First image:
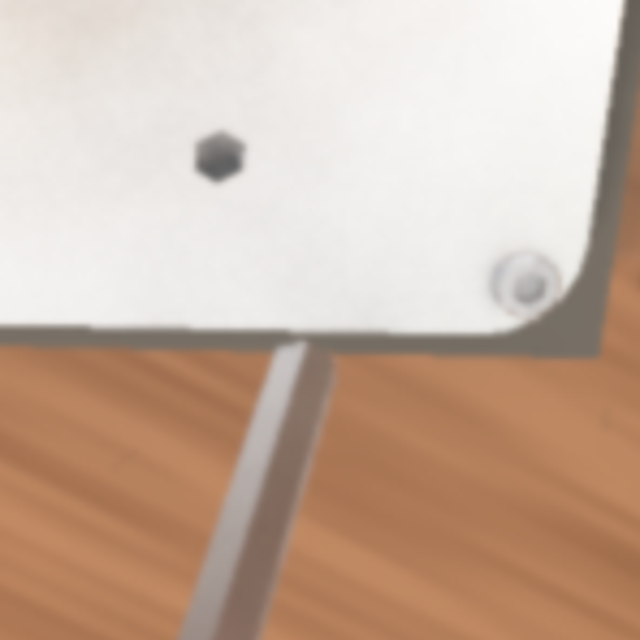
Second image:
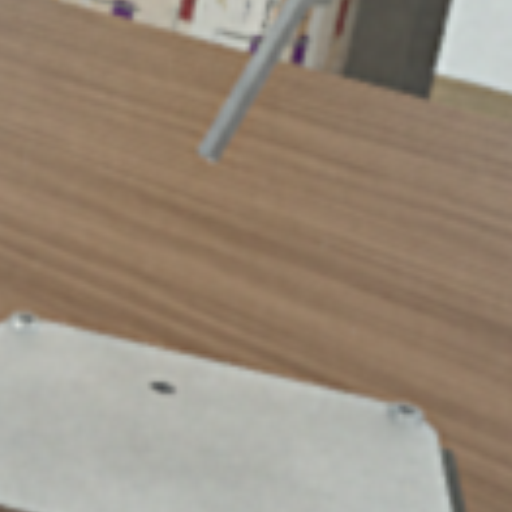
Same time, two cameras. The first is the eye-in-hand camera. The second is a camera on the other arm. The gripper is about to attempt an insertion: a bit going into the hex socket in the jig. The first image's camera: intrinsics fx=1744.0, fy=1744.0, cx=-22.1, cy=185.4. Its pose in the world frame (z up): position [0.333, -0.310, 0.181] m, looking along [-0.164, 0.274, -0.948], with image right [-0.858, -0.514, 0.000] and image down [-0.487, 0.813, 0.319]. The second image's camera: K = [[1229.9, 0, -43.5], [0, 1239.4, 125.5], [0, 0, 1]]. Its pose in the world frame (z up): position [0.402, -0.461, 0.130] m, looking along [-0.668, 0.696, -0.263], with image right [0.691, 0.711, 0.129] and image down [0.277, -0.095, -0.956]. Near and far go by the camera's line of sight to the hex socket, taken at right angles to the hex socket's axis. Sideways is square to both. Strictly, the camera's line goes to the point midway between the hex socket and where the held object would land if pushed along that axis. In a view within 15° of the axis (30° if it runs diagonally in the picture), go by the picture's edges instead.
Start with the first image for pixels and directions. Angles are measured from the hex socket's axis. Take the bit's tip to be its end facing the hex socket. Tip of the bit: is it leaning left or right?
Right.

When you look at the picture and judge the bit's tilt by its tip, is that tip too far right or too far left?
The tip is too far right.

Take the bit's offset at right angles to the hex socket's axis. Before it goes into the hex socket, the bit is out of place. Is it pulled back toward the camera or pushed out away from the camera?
Pushed out

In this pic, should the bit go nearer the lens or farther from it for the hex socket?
Nearer

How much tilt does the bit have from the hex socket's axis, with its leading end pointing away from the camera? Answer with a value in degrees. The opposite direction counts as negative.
-3.7
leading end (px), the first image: [306, 365]
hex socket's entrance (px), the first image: [219, 156]
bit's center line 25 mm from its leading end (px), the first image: [225, 622]
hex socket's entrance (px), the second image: [162, 387]
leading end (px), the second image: [206, 158]
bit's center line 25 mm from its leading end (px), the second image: [279, 34]
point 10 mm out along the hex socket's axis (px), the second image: [172, 338]
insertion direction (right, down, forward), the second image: [-0.13, 0.96, 0.26]
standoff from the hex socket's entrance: 44.5 mm
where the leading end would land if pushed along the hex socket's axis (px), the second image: [162, 385]
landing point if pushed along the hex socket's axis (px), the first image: [220, 164]

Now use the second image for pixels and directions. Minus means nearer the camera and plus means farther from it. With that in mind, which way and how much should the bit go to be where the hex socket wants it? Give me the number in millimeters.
-0.7 mm

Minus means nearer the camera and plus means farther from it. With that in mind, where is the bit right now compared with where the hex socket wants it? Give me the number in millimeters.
+0.7 mm
